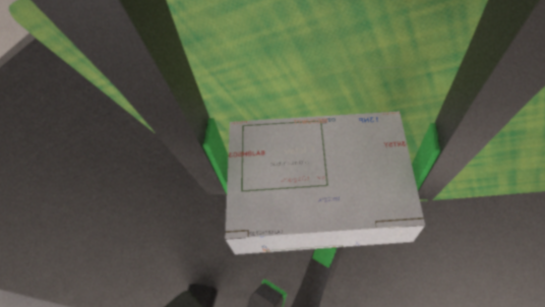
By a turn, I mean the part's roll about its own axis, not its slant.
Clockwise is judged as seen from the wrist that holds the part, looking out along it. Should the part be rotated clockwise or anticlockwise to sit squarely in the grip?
clockwise
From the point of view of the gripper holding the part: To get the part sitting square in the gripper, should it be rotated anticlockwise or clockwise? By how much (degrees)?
6° clockwise
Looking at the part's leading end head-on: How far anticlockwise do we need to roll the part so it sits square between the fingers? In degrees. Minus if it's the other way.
6
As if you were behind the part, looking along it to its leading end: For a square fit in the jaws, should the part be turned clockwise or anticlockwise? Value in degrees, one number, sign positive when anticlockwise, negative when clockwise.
-6
